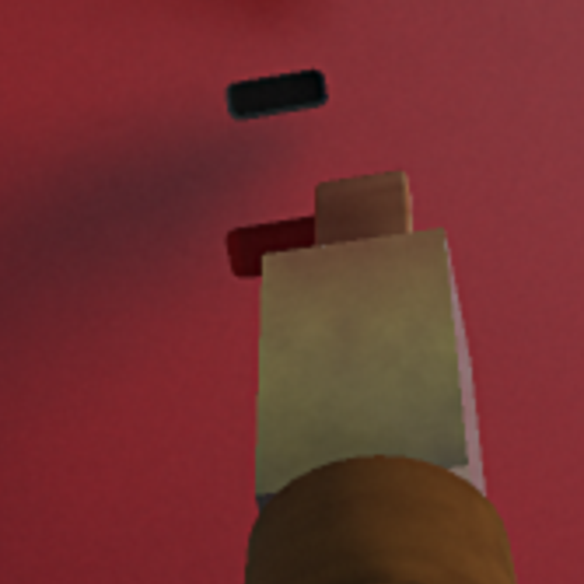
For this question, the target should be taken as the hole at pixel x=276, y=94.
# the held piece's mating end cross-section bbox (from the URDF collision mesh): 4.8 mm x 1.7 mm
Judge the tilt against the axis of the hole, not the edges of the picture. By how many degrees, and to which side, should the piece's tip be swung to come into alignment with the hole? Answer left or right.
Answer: 5 degrees, left
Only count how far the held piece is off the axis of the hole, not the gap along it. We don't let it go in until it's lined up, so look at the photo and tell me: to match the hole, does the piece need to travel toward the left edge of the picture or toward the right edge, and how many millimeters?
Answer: Toward the left edge, 4 mm
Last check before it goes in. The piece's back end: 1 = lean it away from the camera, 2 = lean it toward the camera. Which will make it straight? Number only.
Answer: 1
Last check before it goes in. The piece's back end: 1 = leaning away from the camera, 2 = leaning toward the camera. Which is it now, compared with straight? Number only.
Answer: 2
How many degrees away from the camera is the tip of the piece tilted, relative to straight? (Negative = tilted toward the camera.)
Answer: 3°
